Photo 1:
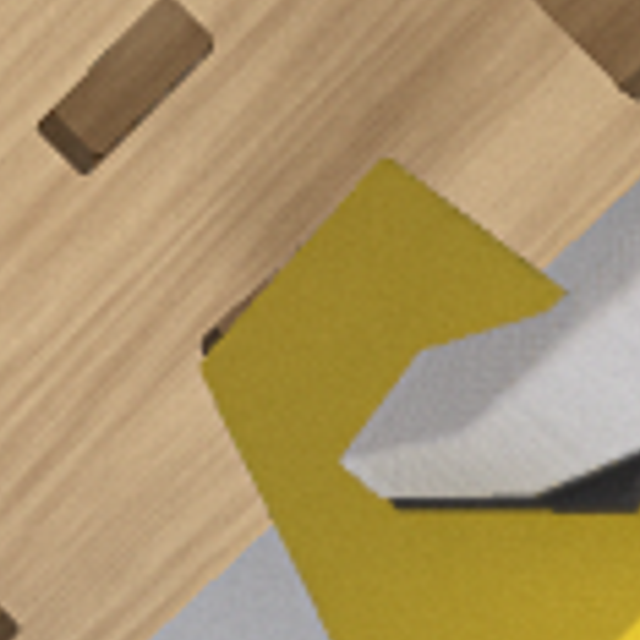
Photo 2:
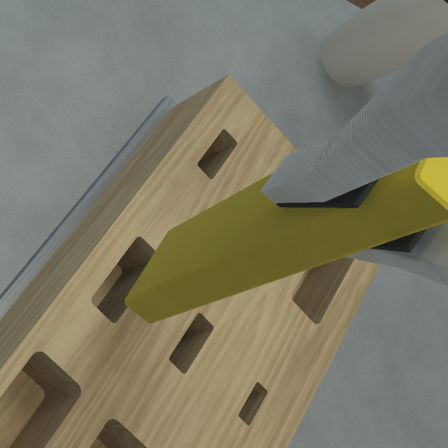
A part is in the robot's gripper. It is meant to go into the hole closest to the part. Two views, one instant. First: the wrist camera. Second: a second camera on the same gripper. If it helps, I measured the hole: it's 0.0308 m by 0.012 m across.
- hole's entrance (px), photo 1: (327, 289)
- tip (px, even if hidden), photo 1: (328, 296)
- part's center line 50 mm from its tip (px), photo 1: (416, 403)
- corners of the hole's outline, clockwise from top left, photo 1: (194, 346), (388, 156), (462, 231), (266, 418)
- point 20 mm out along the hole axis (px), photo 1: (331, 317)
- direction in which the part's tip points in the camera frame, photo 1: [-0.03, -0.27, 0.96]
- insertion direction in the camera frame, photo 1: [0.10, -0.23, 0.97]
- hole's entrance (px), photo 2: (127, 278)
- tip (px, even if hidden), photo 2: (160, 275)
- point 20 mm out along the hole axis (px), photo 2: (159, 268)
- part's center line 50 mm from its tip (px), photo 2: (241, 239)
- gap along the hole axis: 20 mm
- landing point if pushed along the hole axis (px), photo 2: (128, 285)
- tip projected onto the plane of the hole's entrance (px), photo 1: (323, 270)
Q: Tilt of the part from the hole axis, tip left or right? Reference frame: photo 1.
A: left
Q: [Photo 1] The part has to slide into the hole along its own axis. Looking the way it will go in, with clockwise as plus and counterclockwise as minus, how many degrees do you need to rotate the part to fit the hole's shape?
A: +3.9°
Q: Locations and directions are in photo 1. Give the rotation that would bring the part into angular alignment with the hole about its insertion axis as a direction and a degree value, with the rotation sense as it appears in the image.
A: clockwise 3.9 deg
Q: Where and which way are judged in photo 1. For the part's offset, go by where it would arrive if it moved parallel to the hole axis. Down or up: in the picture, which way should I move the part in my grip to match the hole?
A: down
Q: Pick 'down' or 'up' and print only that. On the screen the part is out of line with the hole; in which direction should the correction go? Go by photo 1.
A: down
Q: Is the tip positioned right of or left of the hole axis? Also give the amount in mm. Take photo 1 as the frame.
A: 0 mm
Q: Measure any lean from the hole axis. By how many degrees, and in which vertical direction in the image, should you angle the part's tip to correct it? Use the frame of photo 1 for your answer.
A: 2.1° down
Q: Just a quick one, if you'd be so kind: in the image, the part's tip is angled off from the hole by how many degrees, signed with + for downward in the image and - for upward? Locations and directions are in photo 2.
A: +3.7°
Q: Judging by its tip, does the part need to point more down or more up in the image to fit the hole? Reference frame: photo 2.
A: up
